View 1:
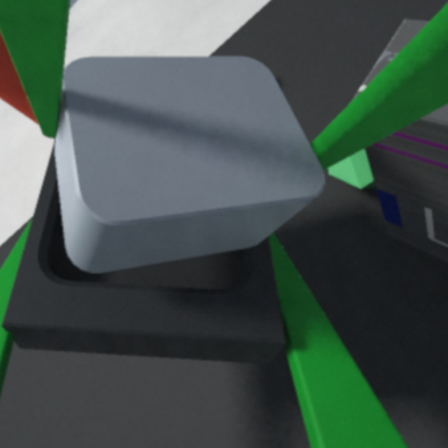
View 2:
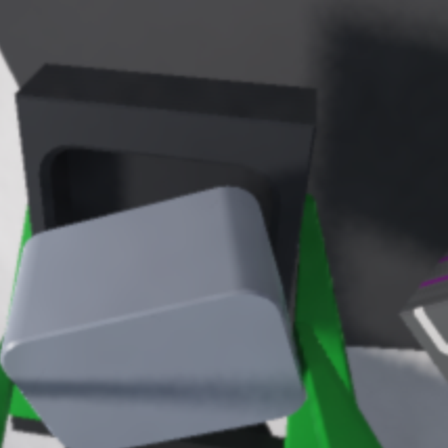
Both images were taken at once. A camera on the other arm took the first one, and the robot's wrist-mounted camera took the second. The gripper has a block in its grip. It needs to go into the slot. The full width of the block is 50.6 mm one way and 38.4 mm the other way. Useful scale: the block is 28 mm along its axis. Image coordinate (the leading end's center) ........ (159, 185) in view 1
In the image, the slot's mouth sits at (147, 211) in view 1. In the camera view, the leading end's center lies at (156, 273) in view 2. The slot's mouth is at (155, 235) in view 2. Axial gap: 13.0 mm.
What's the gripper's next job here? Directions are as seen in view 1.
Swing the block's back end 13° to the left and 7° further from the camera, pivoting on its leading end. Turn it 17° clockwise, as seen from its back end. Shift the block 0.003 m to the left. Then push it straight in.
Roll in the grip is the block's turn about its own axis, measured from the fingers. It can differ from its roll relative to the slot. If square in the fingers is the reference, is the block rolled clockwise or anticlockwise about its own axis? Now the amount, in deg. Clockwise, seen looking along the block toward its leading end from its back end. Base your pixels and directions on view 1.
anticlockwise, 17°
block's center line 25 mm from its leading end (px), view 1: (189, 130)
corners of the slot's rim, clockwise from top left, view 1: (69, 152), (234, 158), (249, 287), (39, 276)
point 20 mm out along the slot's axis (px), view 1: (146, 167)
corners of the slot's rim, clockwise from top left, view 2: (44, 148), (275, 175), (259, 315), (57, 283)
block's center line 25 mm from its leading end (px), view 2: (158, 370)
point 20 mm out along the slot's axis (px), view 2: (134, 291)
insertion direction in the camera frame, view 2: [0.22, -0.51, 0.83]
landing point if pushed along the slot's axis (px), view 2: (169, 237)
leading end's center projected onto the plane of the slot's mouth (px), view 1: (158, 212)
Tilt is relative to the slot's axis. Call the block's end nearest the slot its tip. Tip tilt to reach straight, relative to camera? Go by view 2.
2° away from the camera.
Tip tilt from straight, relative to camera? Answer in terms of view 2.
2° toward the camera.
